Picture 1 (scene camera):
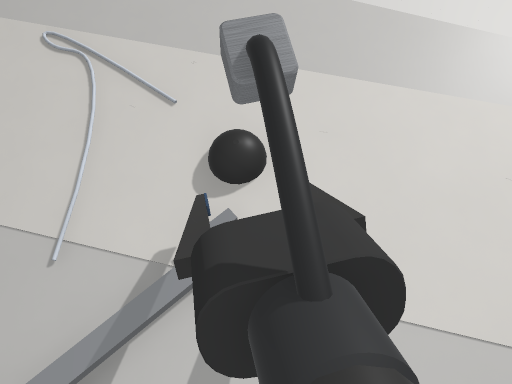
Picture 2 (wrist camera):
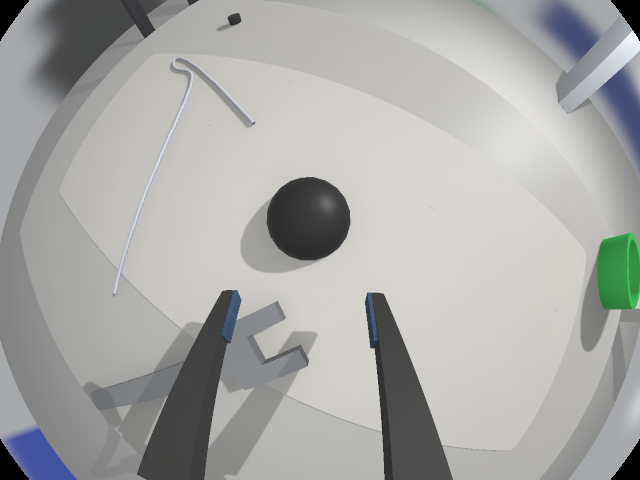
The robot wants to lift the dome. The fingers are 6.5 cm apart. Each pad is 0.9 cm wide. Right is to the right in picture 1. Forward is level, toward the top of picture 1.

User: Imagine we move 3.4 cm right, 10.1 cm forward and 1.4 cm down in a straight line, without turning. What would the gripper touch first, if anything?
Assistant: The dome
